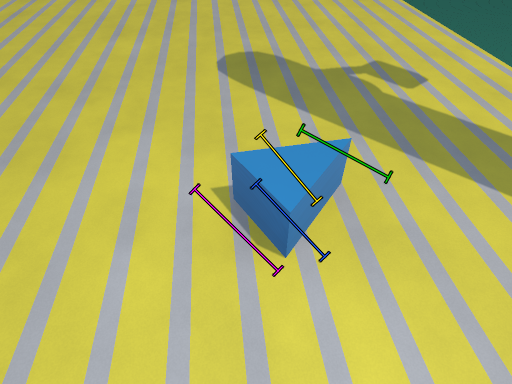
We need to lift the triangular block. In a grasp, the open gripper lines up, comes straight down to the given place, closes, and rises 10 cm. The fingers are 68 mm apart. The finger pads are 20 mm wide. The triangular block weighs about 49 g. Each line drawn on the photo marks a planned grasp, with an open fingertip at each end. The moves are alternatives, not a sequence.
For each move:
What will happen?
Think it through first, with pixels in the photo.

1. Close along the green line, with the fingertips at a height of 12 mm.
Open fingertips: (300, 130) and (388, 177)
Way in: clear.
Between the pads: nothing. They close 3 mm to the side of it.
Answer: The fingers miss it, and close on air.

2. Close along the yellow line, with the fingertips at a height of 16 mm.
Open fingertips: (260, 134) and (316, 201)
Way in: a finger hits the triangular block at (310, 188).
Answer: A finger hits the triangular block on the way in.
